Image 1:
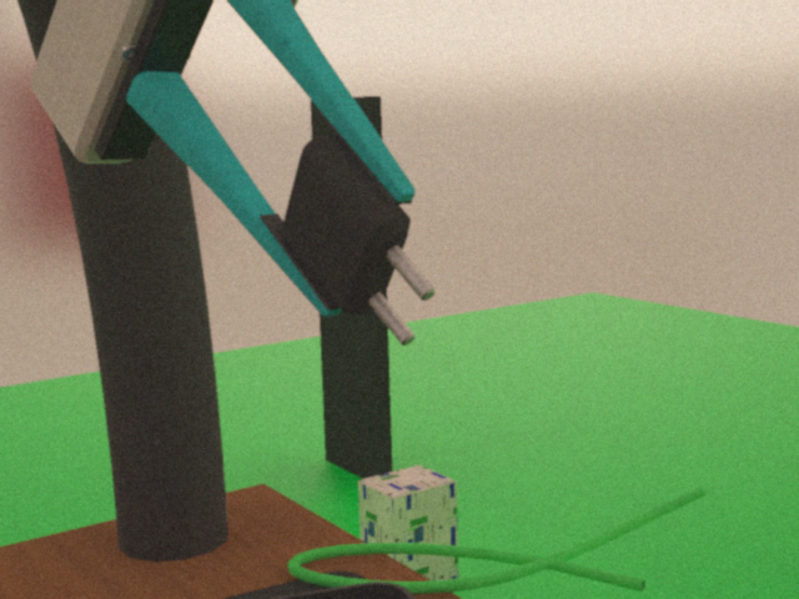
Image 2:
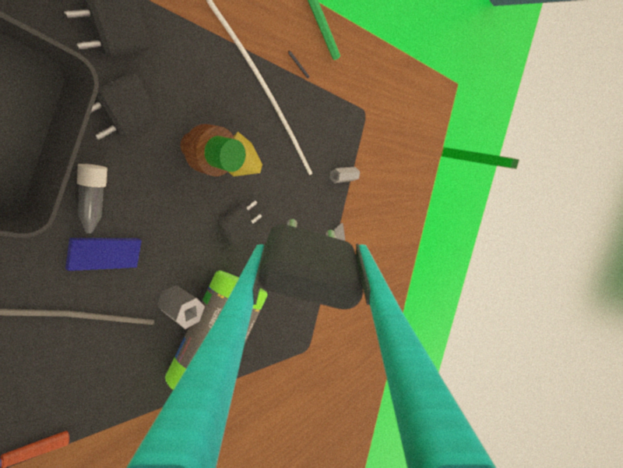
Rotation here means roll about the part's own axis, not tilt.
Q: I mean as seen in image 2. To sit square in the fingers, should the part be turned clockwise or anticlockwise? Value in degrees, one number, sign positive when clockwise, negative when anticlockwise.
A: -17
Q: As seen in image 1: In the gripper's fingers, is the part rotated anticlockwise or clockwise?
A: Anticlockwise
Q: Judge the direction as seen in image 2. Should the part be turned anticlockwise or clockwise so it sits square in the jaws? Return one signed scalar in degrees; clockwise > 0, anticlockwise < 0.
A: -17
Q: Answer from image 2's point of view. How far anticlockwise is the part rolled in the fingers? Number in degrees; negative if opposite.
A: -17
